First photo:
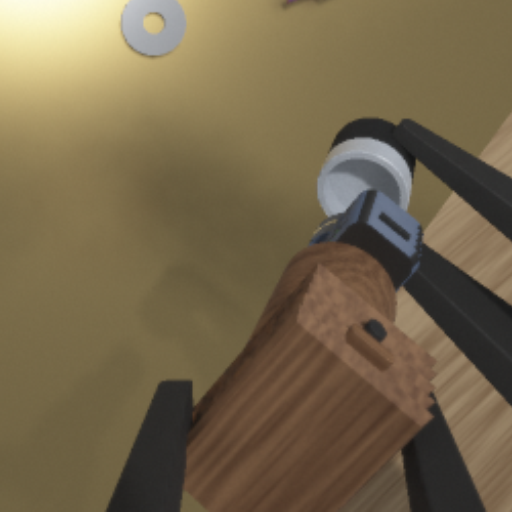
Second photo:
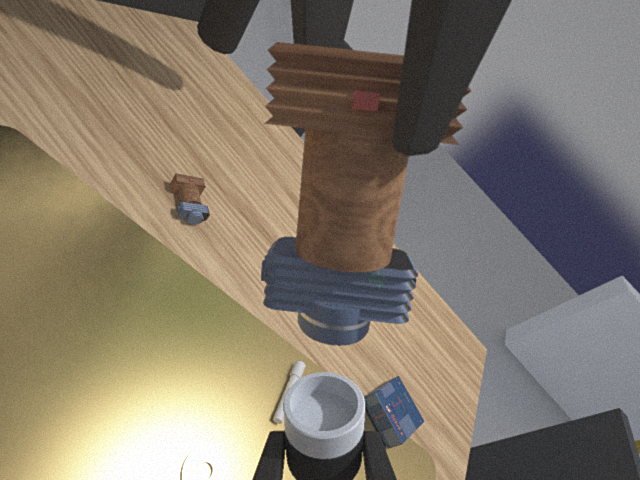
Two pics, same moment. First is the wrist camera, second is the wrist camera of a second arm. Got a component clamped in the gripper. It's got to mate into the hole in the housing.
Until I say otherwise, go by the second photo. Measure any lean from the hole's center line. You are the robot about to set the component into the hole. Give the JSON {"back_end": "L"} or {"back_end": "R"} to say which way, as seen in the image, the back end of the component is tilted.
{"back_end": "R"}
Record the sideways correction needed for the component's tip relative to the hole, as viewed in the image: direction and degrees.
Right, 6.2°
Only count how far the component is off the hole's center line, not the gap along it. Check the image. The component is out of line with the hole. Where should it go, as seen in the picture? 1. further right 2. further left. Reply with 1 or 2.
2
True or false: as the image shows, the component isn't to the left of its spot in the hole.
True
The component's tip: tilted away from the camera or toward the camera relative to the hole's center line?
toward
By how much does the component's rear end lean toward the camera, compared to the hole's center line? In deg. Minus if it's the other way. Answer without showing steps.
-3.8
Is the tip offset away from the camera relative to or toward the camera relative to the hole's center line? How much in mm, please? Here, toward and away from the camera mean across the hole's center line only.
1.1 mm toward
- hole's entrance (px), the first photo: x=361, y=194
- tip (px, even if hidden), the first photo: x=353, y=250
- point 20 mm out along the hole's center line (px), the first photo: x=349, y=234
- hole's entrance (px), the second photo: x=324, y=401
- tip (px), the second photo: x=332, y=324
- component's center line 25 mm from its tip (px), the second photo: x=344, y=238
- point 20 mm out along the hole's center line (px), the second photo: x=323, y=348
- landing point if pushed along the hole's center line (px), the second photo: x=332, y=404
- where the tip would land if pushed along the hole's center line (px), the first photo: x=370, y=189
